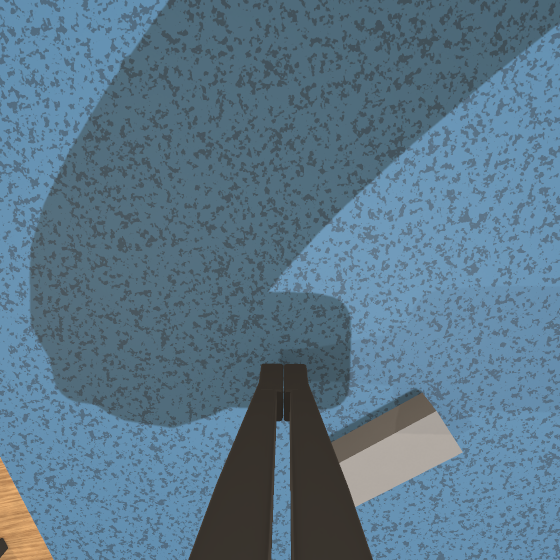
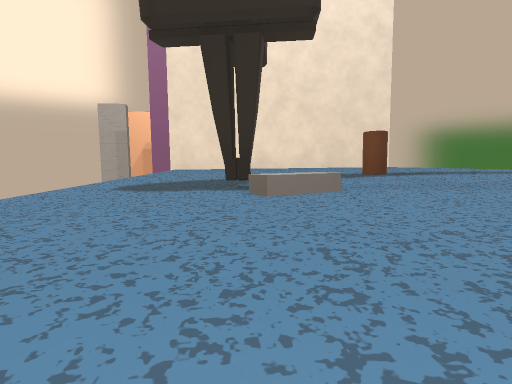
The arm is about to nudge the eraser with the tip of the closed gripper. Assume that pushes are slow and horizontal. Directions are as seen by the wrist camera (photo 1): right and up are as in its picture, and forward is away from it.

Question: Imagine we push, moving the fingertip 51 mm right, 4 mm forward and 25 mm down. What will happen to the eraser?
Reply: It slides, and turns clockwise by about 35° (seen from above).

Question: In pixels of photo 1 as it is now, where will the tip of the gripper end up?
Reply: [411, 437]

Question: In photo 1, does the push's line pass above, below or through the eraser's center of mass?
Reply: Above it

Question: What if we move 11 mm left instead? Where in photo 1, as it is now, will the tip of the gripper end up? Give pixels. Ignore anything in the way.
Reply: [253, 377]

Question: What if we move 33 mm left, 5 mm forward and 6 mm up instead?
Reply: [201, 357]
